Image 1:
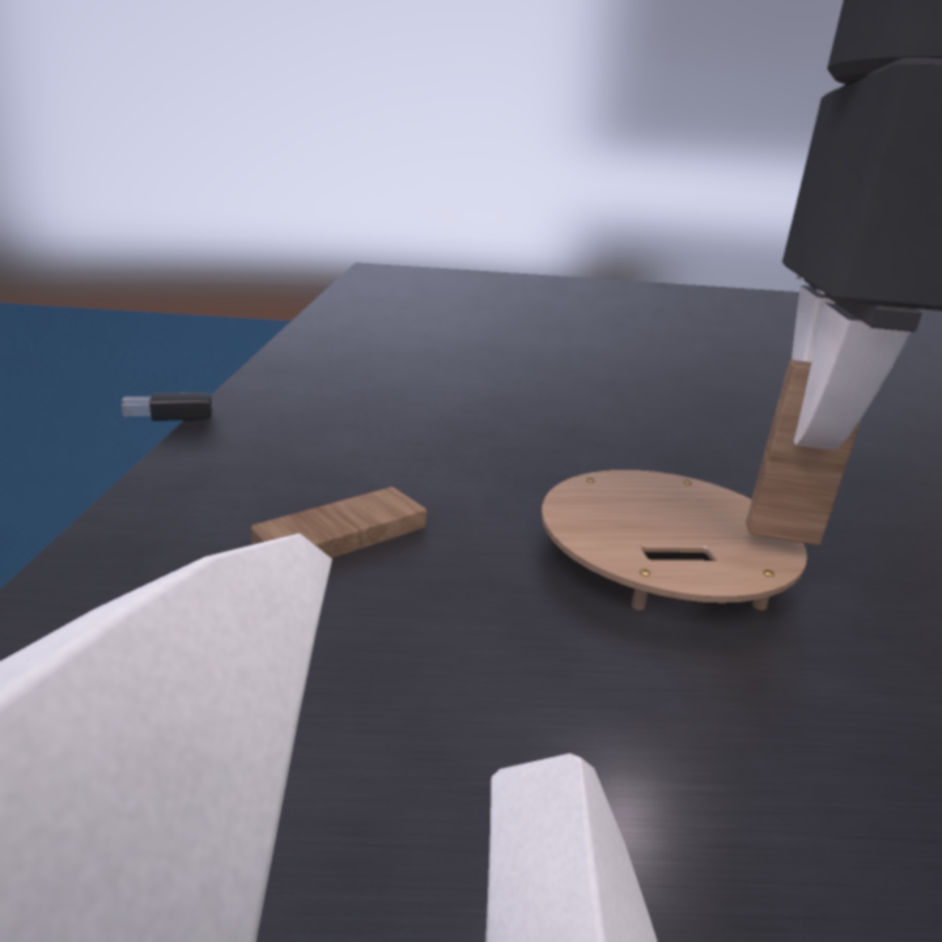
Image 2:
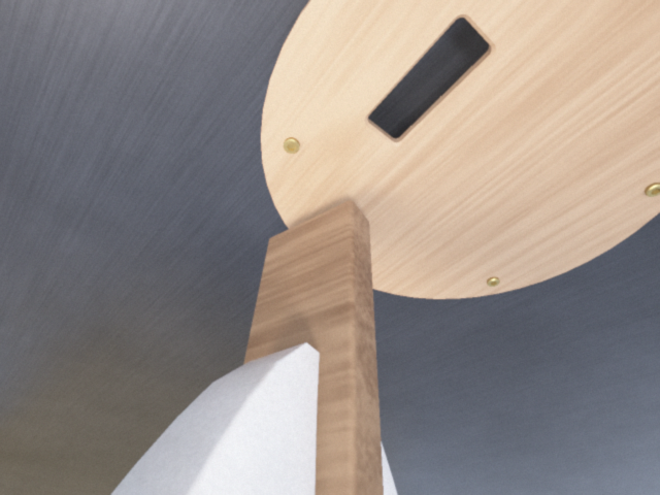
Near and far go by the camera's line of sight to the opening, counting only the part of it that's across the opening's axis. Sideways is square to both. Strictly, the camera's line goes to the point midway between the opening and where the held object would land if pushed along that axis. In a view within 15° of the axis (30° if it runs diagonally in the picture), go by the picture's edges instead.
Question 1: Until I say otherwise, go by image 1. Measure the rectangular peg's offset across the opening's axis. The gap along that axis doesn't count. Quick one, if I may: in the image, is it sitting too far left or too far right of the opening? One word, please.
right
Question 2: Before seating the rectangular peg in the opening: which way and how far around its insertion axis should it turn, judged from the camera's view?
counterclockwise 19°
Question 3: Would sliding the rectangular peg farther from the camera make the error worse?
Yes
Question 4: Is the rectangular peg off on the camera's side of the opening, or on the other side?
the other side
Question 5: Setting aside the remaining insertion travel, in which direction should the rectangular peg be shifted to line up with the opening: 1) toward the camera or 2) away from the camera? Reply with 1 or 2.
1
